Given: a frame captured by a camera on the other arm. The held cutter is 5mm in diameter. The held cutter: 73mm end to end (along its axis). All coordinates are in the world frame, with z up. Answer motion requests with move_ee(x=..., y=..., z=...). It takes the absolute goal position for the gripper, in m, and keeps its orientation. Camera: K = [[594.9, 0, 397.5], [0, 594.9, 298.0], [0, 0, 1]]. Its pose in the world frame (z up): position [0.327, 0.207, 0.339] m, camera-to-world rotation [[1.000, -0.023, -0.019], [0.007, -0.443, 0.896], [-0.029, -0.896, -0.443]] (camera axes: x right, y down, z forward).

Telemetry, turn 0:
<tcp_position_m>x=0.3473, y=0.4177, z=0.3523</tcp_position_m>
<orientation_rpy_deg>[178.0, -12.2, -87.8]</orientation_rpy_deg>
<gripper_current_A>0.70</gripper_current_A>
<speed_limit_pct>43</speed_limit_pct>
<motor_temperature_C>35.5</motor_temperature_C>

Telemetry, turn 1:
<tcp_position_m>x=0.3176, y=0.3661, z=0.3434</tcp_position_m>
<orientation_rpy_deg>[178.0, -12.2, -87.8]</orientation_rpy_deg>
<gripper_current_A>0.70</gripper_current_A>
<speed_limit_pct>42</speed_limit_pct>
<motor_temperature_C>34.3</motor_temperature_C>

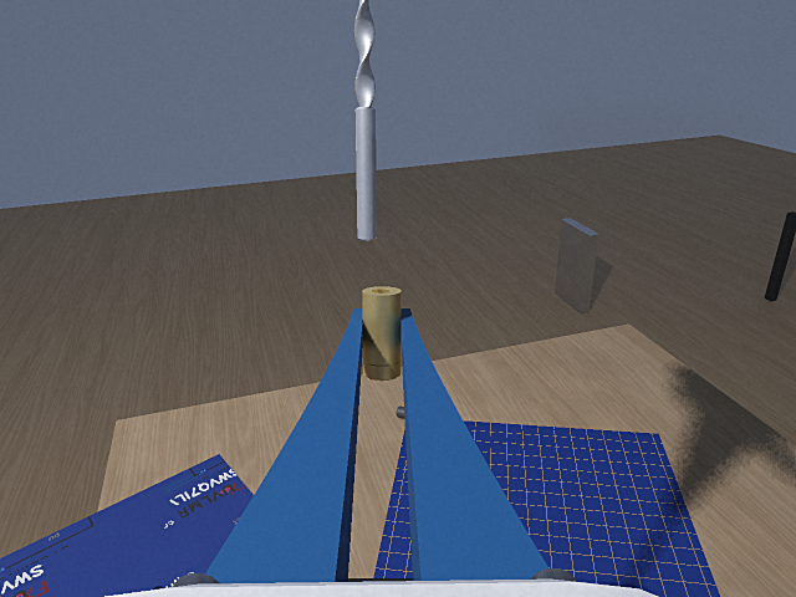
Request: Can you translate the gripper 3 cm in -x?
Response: move_ee(x=0.2876, y=0.3661, z=0.3434)

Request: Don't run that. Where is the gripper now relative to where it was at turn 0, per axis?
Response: x=-0.0297, y=-0.0516, z=-0.0089

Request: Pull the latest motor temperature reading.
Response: 34.3 C
